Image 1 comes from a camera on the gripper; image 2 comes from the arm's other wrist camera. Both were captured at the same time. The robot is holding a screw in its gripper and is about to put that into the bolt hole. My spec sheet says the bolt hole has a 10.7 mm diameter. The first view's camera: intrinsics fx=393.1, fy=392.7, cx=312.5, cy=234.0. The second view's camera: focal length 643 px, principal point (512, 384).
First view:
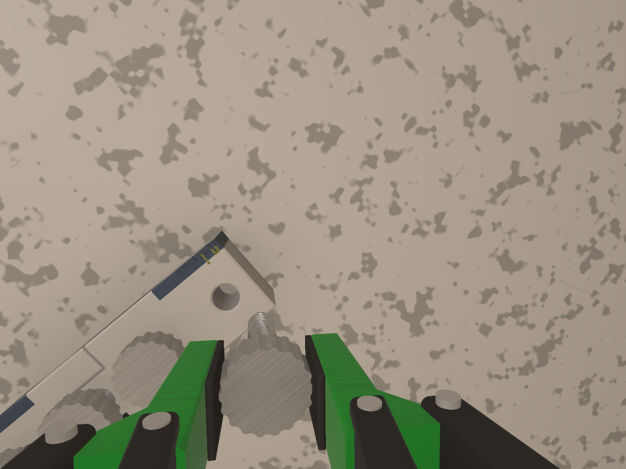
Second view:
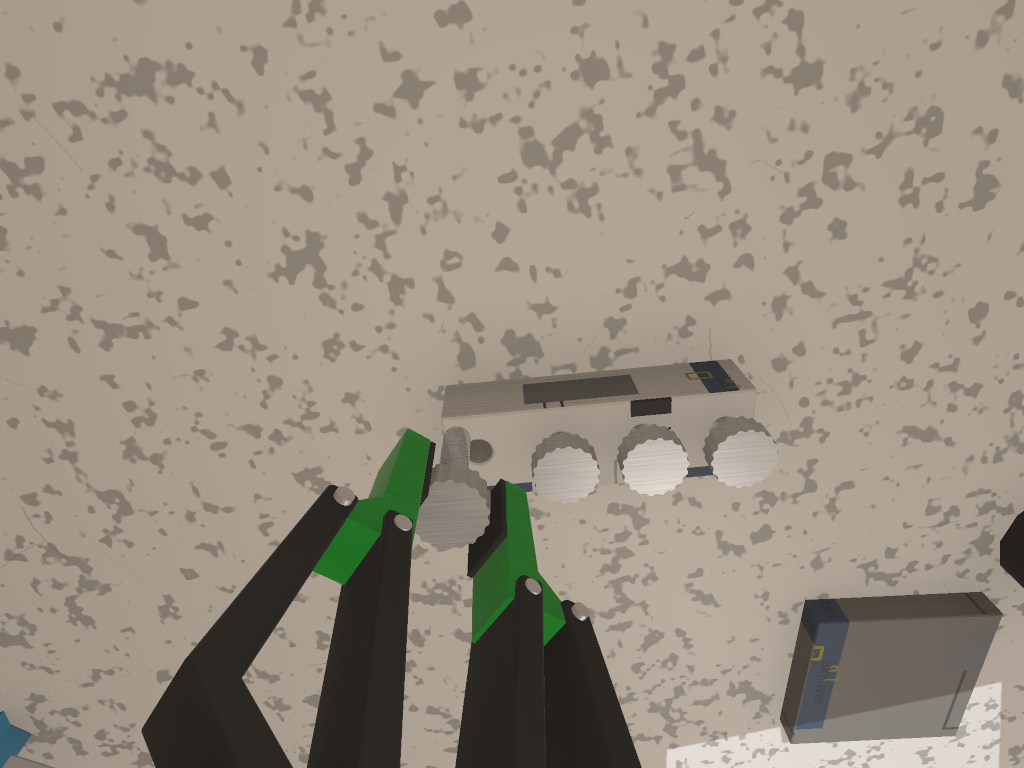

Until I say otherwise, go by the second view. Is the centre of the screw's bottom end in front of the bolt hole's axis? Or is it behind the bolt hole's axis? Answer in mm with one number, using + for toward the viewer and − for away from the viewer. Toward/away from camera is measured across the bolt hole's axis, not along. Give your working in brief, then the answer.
The second view: tip at (457, 438), bolt hole at (478, 452)
The first view: tip at (261, 324), bolt hole at (226, 298)
Let g be the gap along the axis, d the offset away from the second view's camera, and s the offset to the right in the second view
s ≈ -8.3 mm
In the second view it looks -4.8 mm out along the axis: 0.52 g + 0.85 d + 0.03 s = -4.8
In the first view it looks 6.0 mm out along the axis: 0.27 g - 0.66 d + 0.7 s = 6.0
Solving: g = 12.3 mm, d = -12.9 mm
So: +12.9
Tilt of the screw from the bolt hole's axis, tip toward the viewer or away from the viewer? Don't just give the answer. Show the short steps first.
If it were straight, the screw would be seen about 30° from end-on
It's seen about 28° from end-on
Its rear end leans 30 - 28 = 2° toward the viewer, so its tip points away from the viewer
So: Away
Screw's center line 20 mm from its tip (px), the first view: (263, 346)
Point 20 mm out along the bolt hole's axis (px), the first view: (221, 313)
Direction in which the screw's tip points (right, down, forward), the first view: [-0.16, -0.14, 0.98]
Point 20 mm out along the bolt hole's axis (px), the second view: (477, 481)
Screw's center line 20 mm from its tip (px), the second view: (454, 466)
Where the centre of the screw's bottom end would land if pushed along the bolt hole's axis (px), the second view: (458, 421)
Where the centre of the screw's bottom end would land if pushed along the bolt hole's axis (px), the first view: (260, 314)
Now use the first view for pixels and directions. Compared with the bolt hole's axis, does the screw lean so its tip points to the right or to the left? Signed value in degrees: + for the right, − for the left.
-1
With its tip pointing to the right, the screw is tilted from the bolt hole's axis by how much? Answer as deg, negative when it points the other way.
-1
